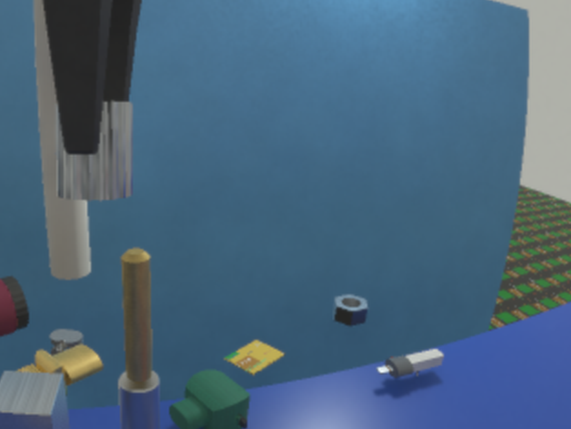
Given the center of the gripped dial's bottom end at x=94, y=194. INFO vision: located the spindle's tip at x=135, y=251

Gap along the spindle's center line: 17.7 mm
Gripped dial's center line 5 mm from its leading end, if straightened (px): x=93, y=176
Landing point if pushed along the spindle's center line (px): x=98, y=257
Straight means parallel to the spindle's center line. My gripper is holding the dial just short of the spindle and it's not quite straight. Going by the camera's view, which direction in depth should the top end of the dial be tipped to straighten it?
Toward the camera
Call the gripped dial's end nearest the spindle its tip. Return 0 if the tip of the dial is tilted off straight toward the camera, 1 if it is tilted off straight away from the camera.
0
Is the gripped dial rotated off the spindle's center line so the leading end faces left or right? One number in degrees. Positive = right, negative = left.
-2
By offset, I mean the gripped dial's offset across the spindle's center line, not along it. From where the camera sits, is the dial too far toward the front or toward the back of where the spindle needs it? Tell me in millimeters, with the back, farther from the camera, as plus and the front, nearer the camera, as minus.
-3.2 mm
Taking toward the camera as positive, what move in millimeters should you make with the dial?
-3.2 mm
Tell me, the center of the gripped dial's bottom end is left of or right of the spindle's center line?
Left
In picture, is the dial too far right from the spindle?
No
